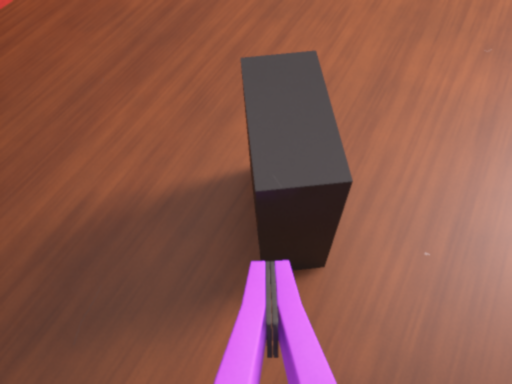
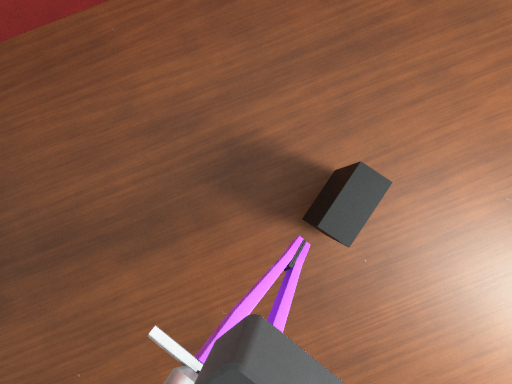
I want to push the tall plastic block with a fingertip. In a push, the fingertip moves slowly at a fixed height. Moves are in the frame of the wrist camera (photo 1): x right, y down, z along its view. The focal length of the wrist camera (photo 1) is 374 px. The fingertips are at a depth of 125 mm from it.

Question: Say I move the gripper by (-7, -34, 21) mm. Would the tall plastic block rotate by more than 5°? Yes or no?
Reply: Yes

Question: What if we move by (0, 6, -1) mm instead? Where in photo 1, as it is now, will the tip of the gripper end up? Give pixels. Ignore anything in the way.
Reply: (270, 293)

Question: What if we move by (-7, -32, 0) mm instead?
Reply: (250, 180)
